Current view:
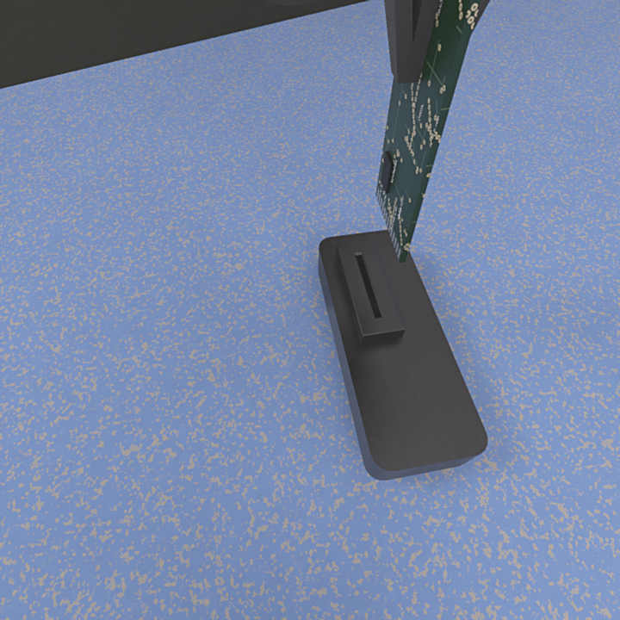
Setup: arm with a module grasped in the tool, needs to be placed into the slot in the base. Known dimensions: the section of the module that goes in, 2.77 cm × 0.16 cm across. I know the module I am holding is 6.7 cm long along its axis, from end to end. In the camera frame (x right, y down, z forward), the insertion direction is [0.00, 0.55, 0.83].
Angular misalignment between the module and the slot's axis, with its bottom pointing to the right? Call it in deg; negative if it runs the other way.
+1

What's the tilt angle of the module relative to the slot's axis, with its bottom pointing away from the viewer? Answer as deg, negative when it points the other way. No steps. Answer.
+1

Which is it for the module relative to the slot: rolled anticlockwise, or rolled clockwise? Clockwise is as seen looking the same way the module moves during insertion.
clockwise

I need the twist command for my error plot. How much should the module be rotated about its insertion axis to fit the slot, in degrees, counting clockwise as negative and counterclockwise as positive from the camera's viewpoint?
2°

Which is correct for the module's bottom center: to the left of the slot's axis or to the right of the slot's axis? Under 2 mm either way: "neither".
right

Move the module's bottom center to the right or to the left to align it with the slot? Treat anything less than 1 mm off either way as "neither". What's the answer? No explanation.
left

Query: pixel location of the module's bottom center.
(389, 226)

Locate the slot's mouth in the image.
(368, 283)

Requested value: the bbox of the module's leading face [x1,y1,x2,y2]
[375, 194, 405, 263]

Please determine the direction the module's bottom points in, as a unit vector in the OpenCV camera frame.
[0.03, 0.54, 0.84]

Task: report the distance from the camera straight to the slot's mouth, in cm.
13.9 cm

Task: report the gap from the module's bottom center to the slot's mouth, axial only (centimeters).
2.9 cm

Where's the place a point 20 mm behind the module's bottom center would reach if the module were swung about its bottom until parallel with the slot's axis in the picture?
(403, 169)

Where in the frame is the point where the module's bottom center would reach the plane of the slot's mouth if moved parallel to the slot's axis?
(375, 285)

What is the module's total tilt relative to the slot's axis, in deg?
2 degrees
